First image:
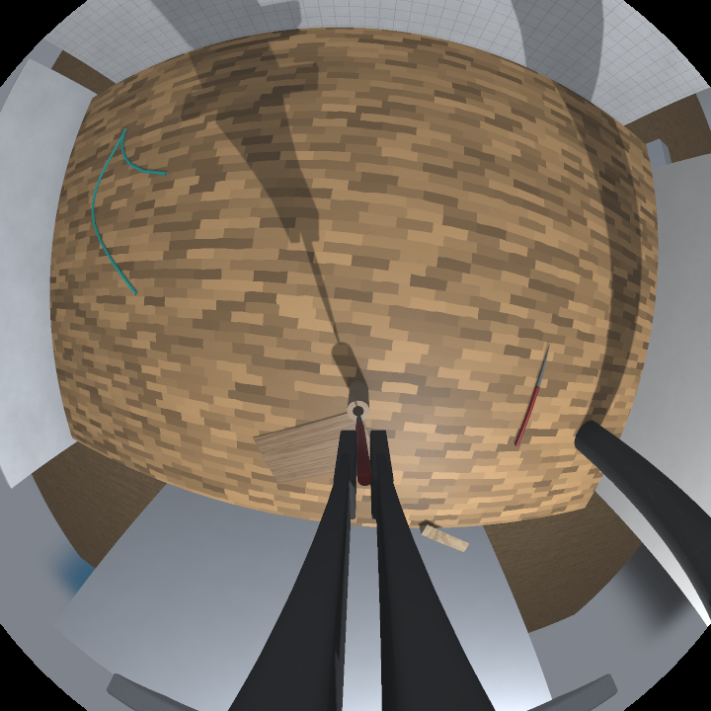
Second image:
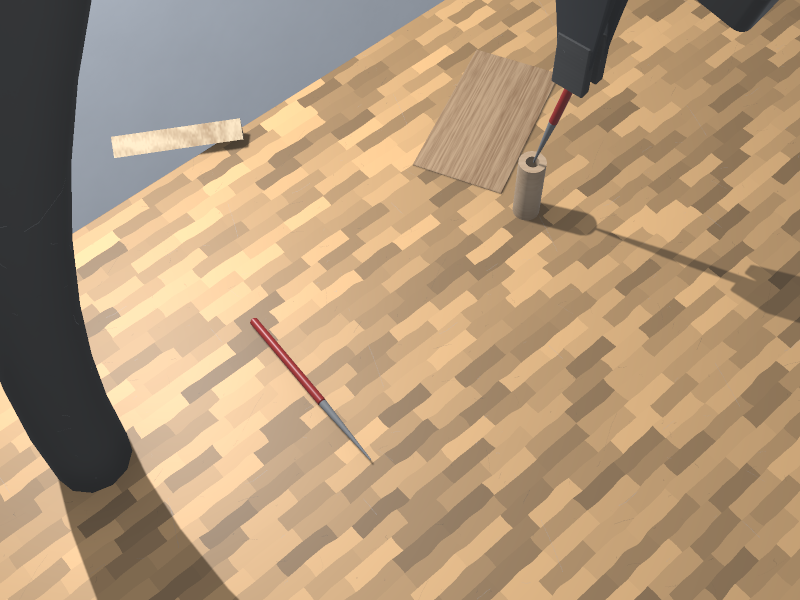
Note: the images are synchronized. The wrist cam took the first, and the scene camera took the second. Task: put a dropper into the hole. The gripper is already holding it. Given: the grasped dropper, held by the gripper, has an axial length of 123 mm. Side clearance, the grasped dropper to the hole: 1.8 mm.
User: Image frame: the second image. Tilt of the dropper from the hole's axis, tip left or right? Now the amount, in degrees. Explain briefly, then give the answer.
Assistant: Tip at [533, 162]
50 mm back along its center line: [554, 120]
If it were straight, that would be at [541, 107]
The difference has a component of 14.4 px right
At about 1.7 px/mm, that's 14.4 / 1.7 = 8.5 mm
Its rear end leans asin(8.5 / 50) = 10° that way, so its tip points left
Answer: 10 degrees left
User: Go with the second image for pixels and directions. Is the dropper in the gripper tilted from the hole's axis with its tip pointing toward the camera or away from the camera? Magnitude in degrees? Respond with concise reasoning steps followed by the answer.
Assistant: Tip at [533, 162]
50 mm back along its center line: [554, 120]
If it were straight, that would be at [541, 107]
The difference has a component of 9.1 px toward the camera
At about 1.25 px/mm, that's 9.1 / 1.25 = 7.3 mm
Its rear end leans asin(7.3 / 50) = 8° that way, so its tip points away from the camera
Answer: 8 degrees away
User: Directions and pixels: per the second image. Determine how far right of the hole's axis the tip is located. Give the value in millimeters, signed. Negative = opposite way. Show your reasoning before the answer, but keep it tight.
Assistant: Tip at [533, 162], hole at [532, 162]
Gap along the axis ≈ 0.3 mm
Pushed straight in, it lands at [533, 162]
Its miss has a component of 1.0 px right
Scale that way ≈ 1.58 px/mm
Offset = 1.0 / 1.58 = 0.6 mm
Answer: 0.6
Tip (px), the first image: [358, 410]
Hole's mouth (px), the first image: [358, 411]
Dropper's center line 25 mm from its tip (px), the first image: [358, 417]
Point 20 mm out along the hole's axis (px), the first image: [357, 422]
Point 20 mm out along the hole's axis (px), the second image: [535, 141]
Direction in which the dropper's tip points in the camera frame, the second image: [-0.12, 0.37, 0.92]
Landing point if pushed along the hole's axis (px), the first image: [358, 410]
